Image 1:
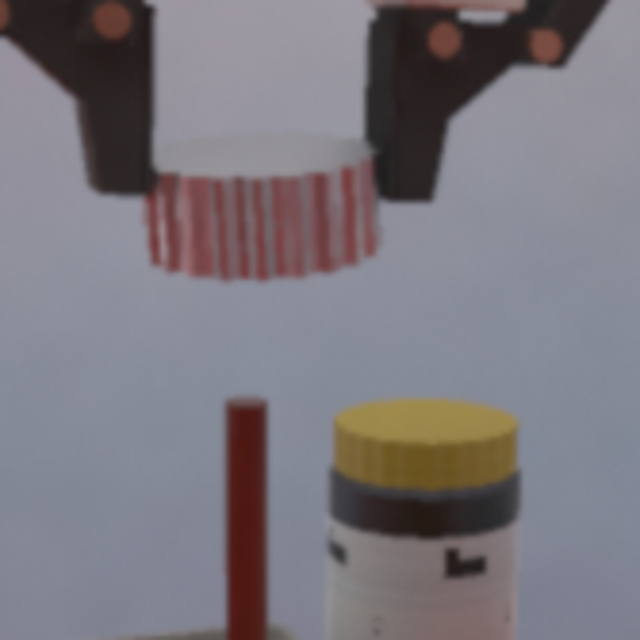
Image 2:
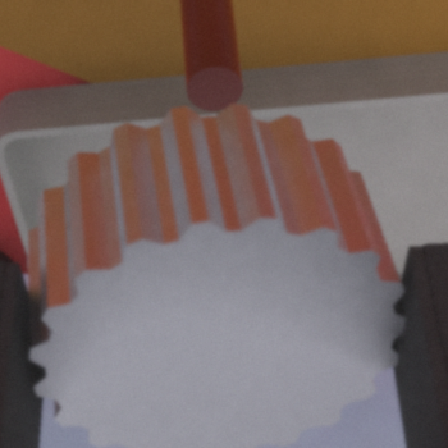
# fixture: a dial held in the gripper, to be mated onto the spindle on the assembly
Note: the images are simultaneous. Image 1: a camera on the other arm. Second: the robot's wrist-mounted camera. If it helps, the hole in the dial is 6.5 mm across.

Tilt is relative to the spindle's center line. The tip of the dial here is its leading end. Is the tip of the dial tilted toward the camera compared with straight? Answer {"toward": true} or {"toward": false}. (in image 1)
{"toward": false}
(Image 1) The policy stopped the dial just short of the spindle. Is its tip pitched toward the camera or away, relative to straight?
Its tip is pitched away from the camera.
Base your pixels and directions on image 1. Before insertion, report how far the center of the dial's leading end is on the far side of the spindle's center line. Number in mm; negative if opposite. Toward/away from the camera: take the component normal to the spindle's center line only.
1
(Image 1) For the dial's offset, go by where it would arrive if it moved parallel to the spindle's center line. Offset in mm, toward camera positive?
-1 mm
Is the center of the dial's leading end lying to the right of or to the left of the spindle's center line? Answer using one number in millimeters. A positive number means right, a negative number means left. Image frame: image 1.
3
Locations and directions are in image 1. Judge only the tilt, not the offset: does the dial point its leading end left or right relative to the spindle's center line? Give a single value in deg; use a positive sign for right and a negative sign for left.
3
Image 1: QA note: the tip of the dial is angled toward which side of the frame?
Right
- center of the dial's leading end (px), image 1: [265, 251]
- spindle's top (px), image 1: [246, 401]
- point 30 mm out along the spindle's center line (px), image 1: [246, 194]
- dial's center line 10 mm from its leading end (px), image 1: [261, 182]
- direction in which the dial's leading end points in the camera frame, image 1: [0.01, 0.95, 0.32]
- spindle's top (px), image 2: [214, 89]
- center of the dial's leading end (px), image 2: [201, 244]
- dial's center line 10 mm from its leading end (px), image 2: [216, 323]
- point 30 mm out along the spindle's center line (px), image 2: [236, 309]
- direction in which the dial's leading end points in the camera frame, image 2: [-0.14, -0.74, 0.65]
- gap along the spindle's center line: 22 mm
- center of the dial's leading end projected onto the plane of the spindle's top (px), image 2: [190, 92]
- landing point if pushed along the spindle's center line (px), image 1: [264, 400]
